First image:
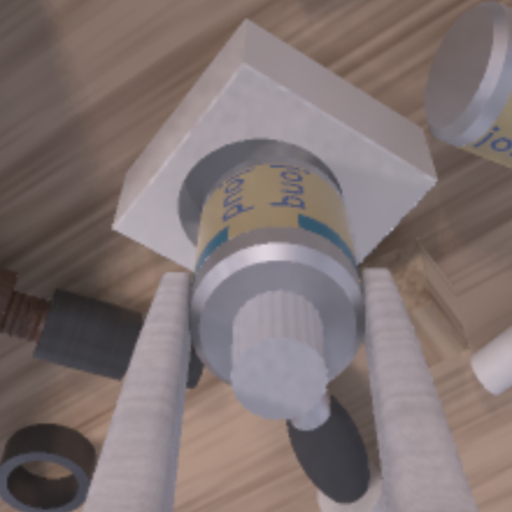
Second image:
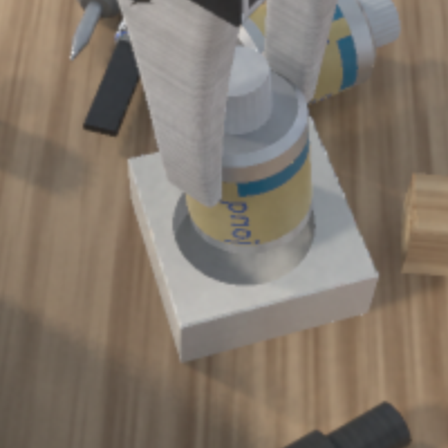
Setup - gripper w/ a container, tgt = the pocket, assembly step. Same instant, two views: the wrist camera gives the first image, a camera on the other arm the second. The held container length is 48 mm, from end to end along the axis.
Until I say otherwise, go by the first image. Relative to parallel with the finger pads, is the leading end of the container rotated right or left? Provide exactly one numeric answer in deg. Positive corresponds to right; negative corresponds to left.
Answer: -1

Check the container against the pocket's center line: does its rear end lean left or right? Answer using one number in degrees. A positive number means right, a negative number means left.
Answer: 1

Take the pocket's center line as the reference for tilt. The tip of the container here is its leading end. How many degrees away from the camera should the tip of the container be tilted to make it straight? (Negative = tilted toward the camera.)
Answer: -9°

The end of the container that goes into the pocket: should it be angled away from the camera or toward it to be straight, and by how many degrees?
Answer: Toward the camera, 9°

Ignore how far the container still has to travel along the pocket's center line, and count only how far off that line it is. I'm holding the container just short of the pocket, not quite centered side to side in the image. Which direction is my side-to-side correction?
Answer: Leftward.
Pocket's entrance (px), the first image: (260, 208)
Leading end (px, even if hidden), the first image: (274, 218)
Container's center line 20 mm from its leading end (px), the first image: (275, 273)
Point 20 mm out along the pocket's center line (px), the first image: (259, 274)
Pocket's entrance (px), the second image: (244, 222)
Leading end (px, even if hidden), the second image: (251, 208)
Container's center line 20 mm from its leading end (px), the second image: (244, 156)
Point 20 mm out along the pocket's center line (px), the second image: (246, 178)
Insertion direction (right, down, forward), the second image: [-0.01, 0.52, 0.85]
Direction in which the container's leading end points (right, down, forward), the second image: [0.10, 0.61, 0.79]
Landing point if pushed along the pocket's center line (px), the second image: (250, 215)
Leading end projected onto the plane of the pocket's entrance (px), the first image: (273, 208)

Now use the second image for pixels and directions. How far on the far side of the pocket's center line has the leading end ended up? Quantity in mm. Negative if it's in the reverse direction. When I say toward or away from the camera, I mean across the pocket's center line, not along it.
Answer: 2.4

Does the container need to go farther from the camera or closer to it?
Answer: Closer to the camera, by 2.4 mm.
